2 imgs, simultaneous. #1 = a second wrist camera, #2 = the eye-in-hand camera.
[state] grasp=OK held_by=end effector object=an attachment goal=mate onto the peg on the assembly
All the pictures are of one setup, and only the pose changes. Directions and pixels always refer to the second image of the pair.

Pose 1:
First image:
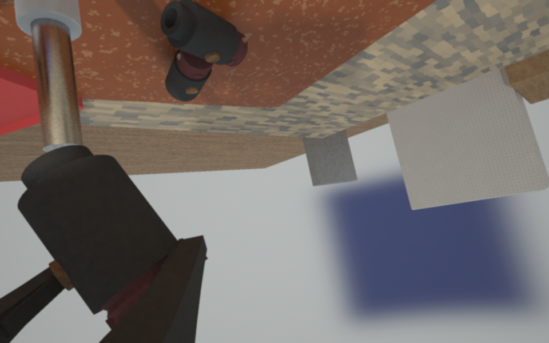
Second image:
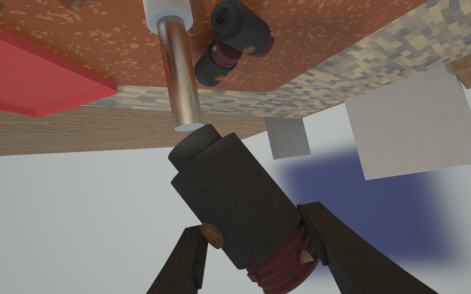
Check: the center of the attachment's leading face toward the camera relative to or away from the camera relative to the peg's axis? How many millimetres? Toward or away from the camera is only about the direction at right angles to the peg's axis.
3.9 mm toward
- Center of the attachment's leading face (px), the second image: [190, 141]

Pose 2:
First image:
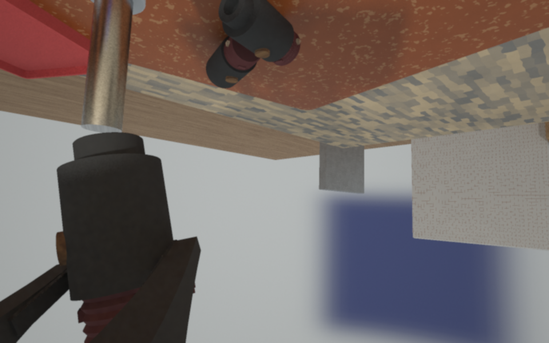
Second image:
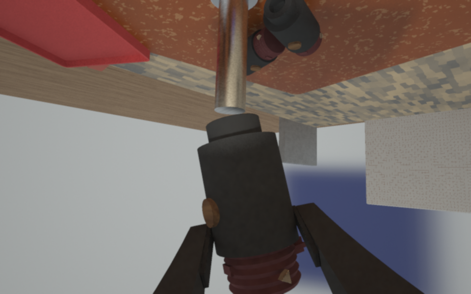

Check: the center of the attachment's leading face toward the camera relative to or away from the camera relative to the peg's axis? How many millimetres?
3.5 mm away

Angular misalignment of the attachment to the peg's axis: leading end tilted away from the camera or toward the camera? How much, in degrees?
2° away
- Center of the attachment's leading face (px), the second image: [232, 121]

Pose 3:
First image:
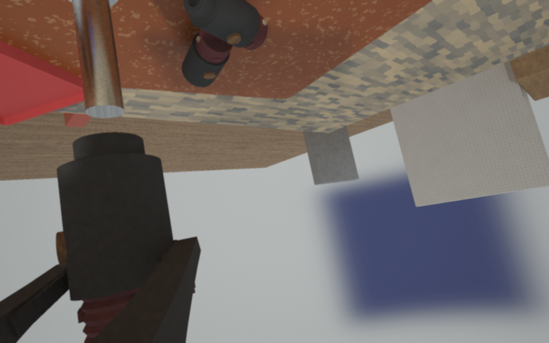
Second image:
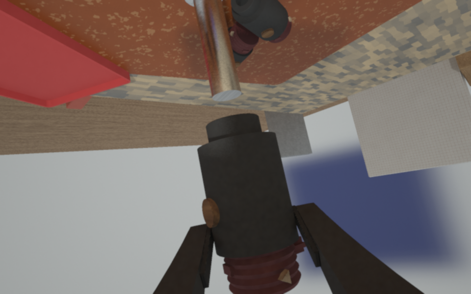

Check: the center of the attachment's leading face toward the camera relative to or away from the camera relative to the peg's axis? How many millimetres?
0.0 mm

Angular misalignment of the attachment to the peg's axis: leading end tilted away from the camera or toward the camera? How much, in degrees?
0°
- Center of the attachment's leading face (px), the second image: [232, 121]

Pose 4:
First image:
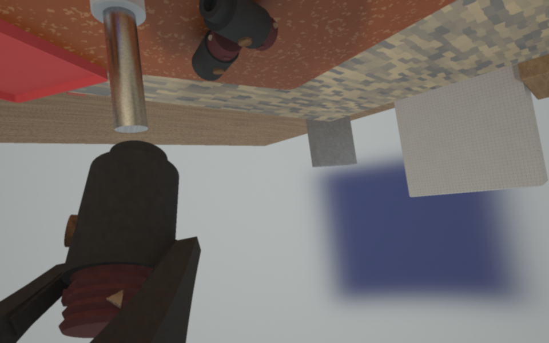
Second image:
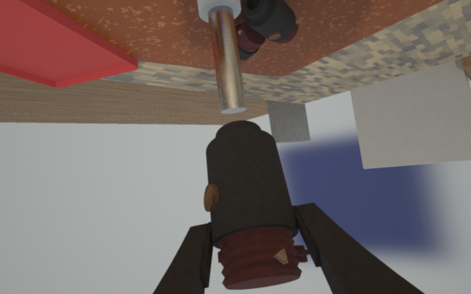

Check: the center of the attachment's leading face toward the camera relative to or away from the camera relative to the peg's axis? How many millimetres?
2.6 mm away

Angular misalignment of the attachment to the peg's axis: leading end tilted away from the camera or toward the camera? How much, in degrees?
30° away
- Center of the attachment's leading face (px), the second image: [238, 134]
